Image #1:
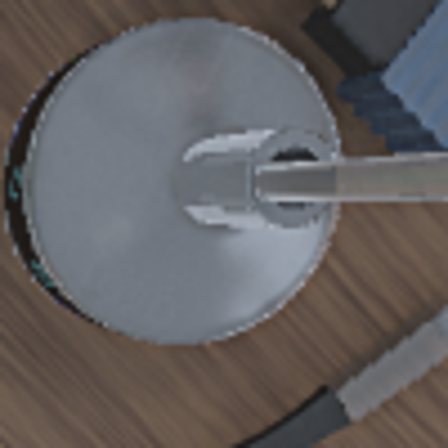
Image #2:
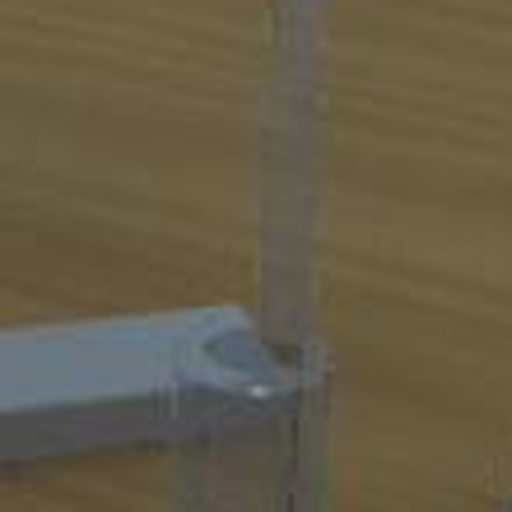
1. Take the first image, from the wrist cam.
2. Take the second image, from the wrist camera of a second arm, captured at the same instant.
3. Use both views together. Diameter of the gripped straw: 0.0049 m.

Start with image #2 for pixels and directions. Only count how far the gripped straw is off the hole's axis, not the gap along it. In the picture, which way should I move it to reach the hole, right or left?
left
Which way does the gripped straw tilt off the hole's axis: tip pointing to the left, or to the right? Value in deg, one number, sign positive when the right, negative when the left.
1
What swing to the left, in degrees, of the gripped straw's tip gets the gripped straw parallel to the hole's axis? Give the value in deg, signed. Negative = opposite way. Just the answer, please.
1
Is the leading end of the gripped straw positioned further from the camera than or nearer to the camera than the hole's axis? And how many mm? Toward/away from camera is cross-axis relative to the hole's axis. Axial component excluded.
Further, 2 mm
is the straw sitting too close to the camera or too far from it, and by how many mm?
too far from the camera, 2 mm
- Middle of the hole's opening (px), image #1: [294, 177]
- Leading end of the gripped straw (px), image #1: [271, 182]
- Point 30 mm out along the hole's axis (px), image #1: [396, 171]
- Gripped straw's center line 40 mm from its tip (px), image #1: [420, 177]
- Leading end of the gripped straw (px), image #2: [285, 329]
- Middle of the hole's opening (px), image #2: [253, 350]
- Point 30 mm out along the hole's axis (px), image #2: [271, 15]
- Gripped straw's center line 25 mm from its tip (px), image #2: [294, 56]
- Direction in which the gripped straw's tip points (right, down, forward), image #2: [-0.02, 0.97, 0.26]
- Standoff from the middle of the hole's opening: 1 mm
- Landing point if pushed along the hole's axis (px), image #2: [285, 338]
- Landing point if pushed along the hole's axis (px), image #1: [269, 182]
